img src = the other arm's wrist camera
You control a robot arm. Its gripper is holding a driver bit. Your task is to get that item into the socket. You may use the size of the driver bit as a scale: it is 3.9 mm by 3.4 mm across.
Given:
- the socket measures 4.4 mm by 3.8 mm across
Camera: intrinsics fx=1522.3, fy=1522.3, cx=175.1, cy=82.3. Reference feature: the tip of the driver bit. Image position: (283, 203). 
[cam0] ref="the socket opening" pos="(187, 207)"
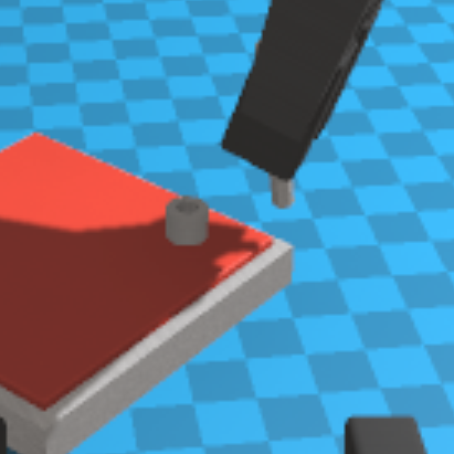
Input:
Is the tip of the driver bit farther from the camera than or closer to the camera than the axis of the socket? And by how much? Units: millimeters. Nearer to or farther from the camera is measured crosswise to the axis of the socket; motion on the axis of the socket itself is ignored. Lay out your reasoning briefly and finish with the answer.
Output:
Tip at (283, 203), socket at (187, 207)
Gap along the axis ≈ 2.5 mm
Pushed straight in, it lands at (282, 215)
Its miss has a component of 4.8 px closer to the camera
Scale that way ≈ 3.05 px/mm
Offset = 4.8 / 3.05 = 1.6 mm
So: Closer, 1.6 mm
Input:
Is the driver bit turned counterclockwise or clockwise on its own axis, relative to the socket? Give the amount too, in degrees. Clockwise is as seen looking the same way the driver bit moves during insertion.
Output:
Hard to tell from this view: probably between 6° counterclockwise and 70° counterclockwise. I'd look again from closer, or from another side.
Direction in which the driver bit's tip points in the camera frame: [0.13, 0.86, 0.50]
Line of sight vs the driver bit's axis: 55°
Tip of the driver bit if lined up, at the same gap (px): (187, 195)
